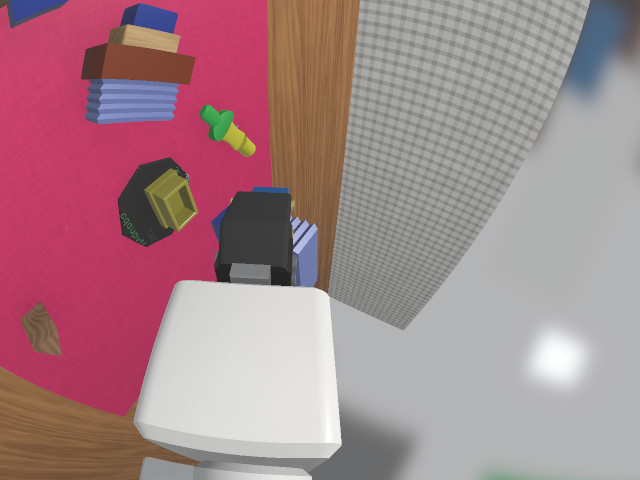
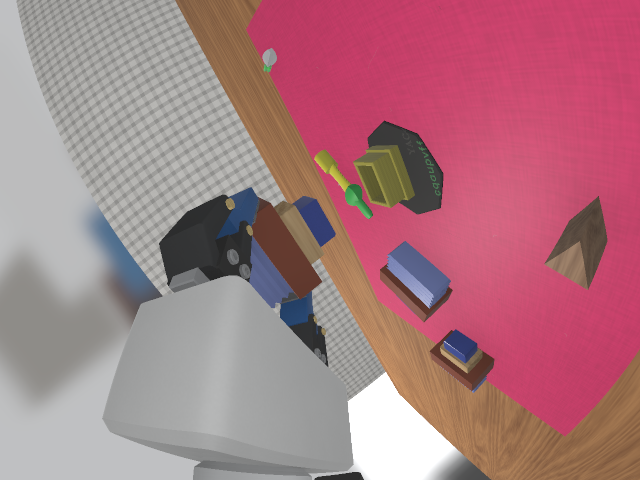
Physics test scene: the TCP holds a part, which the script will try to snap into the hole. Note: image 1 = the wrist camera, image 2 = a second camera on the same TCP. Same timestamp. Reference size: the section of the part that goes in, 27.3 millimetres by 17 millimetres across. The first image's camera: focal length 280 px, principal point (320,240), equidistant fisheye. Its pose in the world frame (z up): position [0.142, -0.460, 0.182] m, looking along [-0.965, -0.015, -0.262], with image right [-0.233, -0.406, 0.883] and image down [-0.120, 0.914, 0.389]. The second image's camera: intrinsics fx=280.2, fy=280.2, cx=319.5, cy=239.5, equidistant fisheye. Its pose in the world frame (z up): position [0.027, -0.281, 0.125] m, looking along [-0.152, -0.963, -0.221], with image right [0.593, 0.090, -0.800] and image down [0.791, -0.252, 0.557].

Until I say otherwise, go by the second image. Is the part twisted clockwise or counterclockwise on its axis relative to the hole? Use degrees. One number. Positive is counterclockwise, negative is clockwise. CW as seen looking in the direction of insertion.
-1
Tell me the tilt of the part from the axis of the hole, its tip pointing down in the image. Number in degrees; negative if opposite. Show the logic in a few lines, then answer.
Tip at (320,214)
50 mm back along its center line: (255,263)
If it were straight, that would be at (252,260)
The difference has a component of 4.2 px down in the image
At about 1.69 px/mm, that's 4.2 / 1.69 = 2.5 mm
Its back end leans asin(2.5 / 50) = 3° that way, so its tip points up in the image
So: -3
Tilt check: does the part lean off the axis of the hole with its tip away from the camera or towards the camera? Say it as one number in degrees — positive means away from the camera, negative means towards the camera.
0
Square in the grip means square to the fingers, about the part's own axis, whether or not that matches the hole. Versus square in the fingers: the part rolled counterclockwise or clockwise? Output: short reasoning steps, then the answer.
Across its tip, its midline runs from (310,197) to (329,230)
Square in the fingers, that would run from (312,198) to (327,229)
So it's rolled about 11° counterclockwise
So: Counterclockwise
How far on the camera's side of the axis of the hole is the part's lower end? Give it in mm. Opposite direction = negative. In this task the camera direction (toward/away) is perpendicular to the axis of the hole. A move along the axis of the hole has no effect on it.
-0.3
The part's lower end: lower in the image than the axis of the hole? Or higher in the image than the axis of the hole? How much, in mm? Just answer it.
2.0 mm higher
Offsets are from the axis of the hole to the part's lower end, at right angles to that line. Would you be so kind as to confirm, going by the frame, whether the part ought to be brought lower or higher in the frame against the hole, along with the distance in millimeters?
Lower, 2.0 mm
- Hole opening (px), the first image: (182,206)
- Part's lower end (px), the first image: (224,228)
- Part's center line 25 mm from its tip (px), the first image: (253,242)
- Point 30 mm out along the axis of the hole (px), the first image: (210,221)
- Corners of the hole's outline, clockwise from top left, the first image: (167,200), (185,184), (195,212), (180,227)
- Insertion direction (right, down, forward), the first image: [-0.88, -0.39, 0.26]
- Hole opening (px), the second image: (371,184)
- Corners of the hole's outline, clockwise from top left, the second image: (356,165), (371,166), (386,204), (371,200)
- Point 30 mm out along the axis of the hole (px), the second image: (336,207)
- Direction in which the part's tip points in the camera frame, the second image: [0.77, -0.60, 0.22]
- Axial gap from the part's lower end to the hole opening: 40.9 mm
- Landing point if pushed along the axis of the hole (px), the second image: (369,182)
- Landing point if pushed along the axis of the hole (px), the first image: (184,207)
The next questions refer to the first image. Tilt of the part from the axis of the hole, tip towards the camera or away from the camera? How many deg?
3 degrees away
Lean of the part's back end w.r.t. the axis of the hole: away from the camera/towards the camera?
Towards
